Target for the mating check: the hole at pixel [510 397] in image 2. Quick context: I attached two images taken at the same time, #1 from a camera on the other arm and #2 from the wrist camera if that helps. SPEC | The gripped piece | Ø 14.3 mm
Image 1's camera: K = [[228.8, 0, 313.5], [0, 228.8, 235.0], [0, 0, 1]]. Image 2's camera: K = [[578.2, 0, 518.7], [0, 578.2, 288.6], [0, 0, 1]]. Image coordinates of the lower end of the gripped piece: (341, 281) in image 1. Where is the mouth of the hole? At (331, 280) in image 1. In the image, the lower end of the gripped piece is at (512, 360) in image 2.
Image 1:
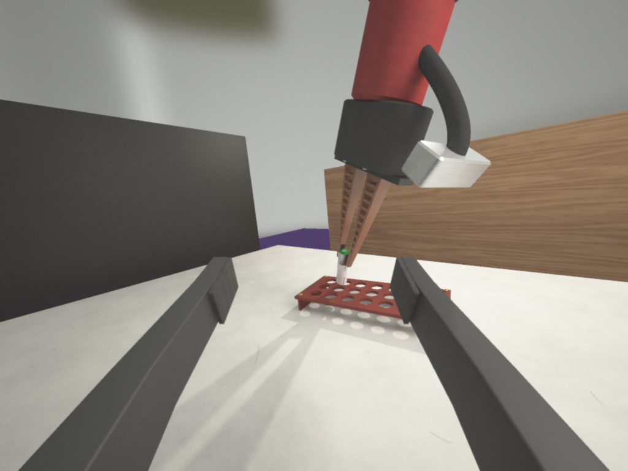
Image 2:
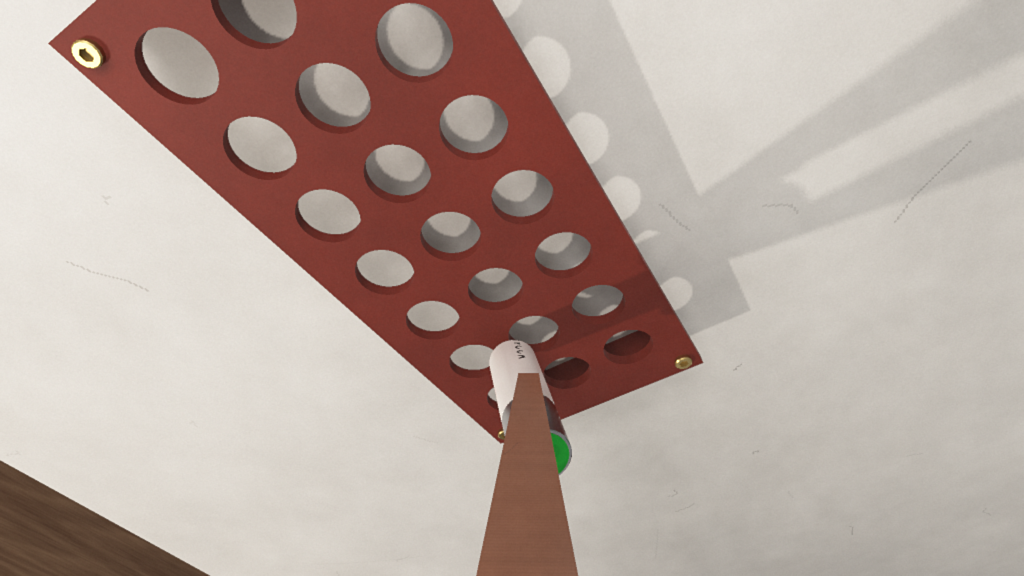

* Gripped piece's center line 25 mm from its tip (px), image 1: (342, 267)
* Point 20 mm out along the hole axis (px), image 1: (330, 267)
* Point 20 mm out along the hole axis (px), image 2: (513, 447)
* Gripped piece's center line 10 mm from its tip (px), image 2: (517, 375)
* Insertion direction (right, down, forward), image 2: [-0.06, -0.66, 0.75]
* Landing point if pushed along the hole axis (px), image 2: (511, 342)
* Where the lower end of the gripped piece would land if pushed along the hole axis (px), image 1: (341, 286)

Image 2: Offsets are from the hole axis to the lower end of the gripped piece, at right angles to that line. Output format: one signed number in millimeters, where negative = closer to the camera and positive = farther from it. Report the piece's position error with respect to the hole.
-28

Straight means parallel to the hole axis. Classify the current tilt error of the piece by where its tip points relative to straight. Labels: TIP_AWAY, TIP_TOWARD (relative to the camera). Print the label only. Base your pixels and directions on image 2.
TIP_AWAY

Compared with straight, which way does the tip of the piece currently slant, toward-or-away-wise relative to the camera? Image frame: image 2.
Away from the camera

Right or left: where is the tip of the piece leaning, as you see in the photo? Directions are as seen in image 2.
left

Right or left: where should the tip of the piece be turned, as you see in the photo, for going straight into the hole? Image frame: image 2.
right

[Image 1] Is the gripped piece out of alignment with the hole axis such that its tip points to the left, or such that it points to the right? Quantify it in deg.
7.1 degrees left

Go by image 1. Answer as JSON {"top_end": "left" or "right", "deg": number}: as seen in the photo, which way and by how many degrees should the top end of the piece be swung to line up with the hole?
{"top_end": "left", "deg": 7.1}
